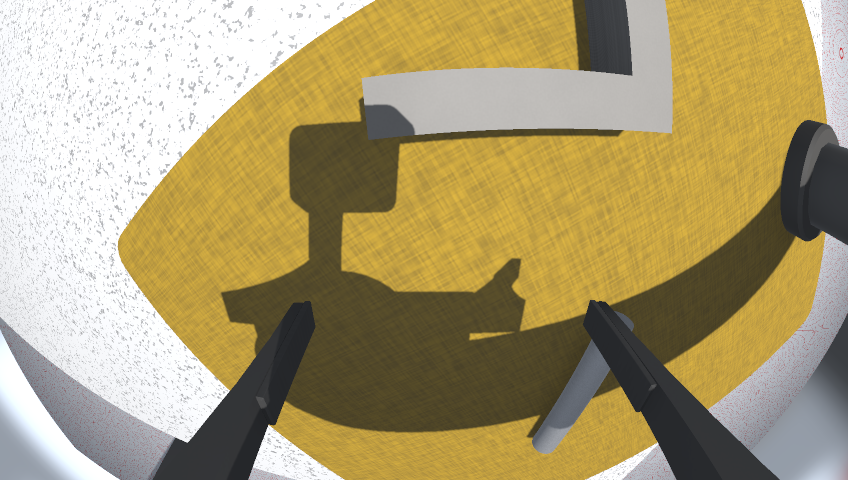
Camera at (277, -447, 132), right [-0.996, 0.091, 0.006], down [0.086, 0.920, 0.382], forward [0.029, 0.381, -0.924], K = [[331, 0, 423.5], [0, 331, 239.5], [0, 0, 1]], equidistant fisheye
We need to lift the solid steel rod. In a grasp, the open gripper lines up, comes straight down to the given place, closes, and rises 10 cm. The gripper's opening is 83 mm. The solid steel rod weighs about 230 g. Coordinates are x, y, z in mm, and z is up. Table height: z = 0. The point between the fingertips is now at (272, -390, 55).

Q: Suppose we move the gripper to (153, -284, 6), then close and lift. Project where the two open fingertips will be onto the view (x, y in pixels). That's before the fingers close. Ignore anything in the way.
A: (578, 386) and (674, 368)

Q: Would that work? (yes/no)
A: no
